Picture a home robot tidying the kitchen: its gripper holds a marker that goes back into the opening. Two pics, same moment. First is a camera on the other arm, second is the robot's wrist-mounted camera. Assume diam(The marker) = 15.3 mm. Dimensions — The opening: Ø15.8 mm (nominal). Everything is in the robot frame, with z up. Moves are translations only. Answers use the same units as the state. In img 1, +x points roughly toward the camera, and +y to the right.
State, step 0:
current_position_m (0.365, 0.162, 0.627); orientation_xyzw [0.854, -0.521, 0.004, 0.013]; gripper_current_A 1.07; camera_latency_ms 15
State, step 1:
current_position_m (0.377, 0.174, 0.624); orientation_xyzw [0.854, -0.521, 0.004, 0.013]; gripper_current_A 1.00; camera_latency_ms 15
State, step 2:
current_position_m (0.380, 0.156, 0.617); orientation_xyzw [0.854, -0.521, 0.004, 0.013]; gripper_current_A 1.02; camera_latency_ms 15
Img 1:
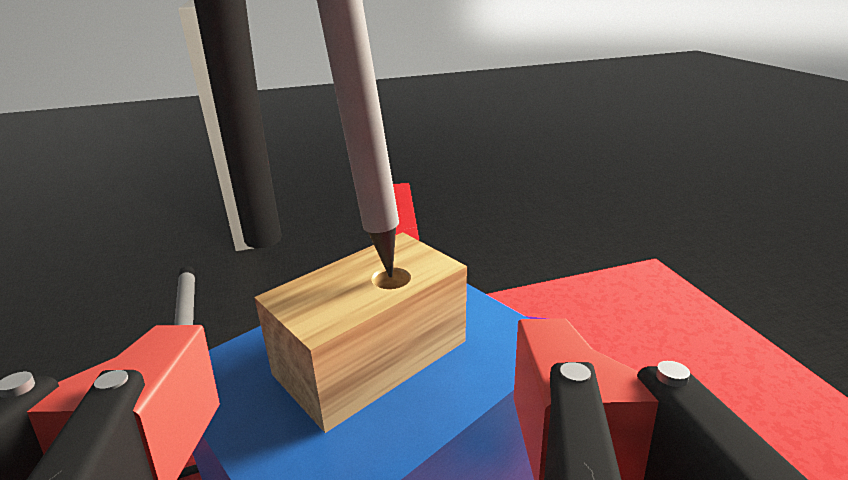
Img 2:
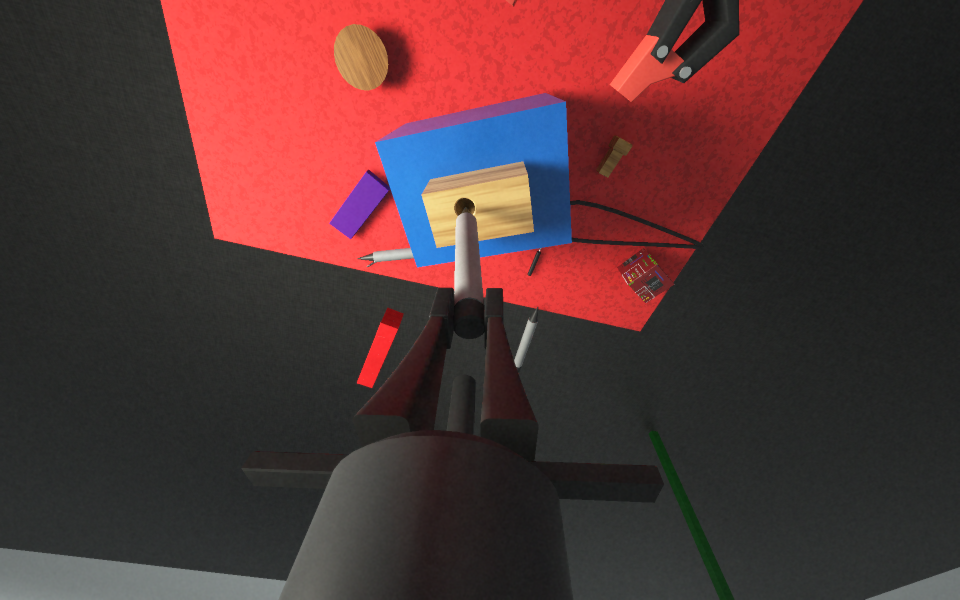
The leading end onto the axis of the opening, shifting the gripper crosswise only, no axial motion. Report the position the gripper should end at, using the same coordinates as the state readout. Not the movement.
(0.379, 0.156, 0.617)
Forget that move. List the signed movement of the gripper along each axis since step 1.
(0.003, -0.018, -0.007)
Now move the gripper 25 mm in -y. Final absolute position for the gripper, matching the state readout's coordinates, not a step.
(0.380, 0.131, 0.617)
